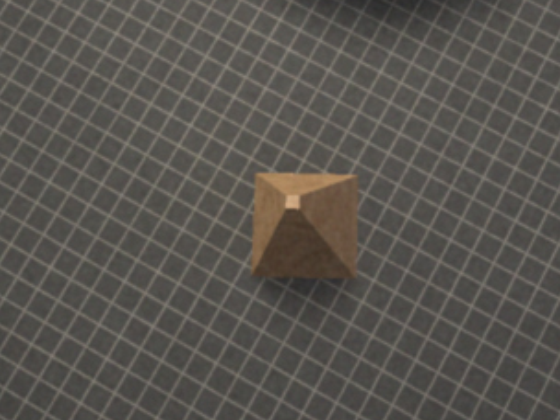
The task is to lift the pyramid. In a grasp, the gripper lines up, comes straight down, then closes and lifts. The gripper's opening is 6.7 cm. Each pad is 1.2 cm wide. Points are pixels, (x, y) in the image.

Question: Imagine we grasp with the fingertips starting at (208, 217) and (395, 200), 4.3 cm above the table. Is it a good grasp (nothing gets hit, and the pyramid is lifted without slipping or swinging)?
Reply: Yes
